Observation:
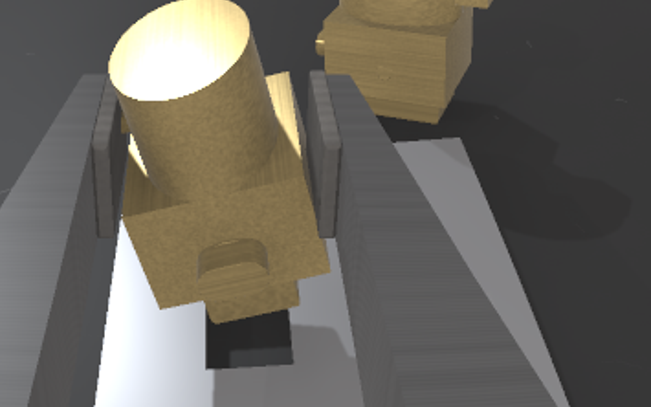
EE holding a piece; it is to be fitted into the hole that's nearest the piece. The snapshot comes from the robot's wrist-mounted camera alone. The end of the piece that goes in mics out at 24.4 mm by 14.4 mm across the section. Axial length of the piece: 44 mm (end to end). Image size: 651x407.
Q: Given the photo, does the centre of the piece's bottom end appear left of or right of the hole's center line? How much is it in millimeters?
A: 2 mm right
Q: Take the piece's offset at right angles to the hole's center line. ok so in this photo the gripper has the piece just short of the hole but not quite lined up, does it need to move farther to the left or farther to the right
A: farther to the left
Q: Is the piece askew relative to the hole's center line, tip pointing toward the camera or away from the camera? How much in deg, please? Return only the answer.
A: 2.9 degrees away
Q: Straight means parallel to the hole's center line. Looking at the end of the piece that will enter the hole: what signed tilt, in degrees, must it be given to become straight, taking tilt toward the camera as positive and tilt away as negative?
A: 2.9°
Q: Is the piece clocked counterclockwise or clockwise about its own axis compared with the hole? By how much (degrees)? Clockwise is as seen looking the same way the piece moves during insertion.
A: 0.0 degrees
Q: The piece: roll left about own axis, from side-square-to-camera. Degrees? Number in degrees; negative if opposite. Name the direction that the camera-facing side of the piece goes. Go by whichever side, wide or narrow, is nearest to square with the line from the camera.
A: 9.6
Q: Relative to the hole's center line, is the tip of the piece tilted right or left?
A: right
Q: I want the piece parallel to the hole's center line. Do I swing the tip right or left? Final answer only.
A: left
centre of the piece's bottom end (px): (254, 268)
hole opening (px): (247, 319)
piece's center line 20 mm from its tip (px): (222, 175)
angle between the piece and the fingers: 85.8 degrees
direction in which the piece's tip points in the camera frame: [0.27, 0.84, 0.47]
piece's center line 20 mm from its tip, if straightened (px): (246, 167)
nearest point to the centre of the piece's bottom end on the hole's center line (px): (243, 272)
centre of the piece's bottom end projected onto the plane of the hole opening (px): (257, 316)
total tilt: 11.6 degrees
